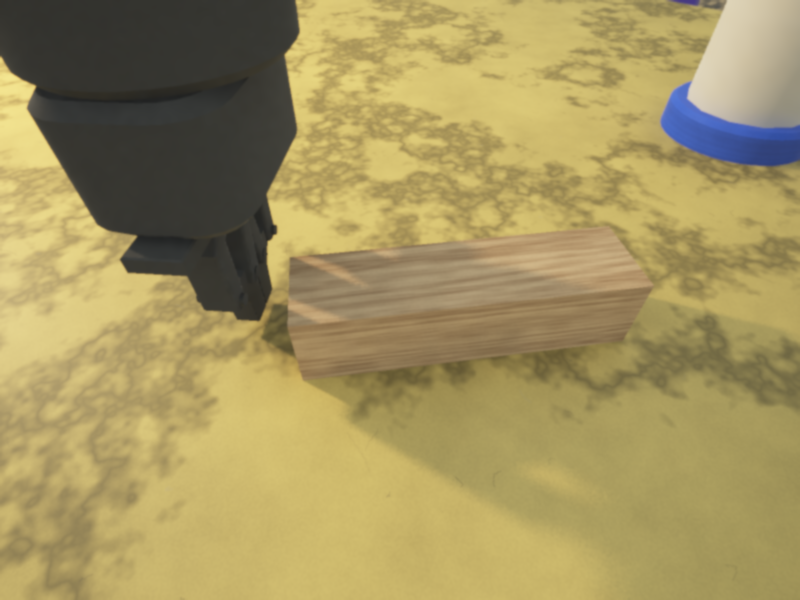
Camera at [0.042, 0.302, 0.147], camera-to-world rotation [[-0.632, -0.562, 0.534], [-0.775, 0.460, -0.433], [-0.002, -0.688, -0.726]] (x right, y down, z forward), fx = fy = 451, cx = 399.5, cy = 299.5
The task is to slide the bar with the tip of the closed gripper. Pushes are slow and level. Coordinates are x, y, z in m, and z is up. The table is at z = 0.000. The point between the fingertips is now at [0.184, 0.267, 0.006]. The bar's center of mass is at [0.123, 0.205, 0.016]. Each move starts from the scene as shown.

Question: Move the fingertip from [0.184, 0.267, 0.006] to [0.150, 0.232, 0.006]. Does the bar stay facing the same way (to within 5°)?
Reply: Yes

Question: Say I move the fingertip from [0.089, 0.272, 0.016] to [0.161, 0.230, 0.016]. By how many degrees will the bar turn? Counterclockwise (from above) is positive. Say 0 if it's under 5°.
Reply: -38

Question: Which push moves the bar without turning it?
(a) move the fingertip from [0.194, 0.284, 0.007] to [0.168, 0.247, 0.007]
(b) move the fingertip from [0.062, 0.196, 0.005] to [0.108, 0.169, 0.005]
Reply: (a)
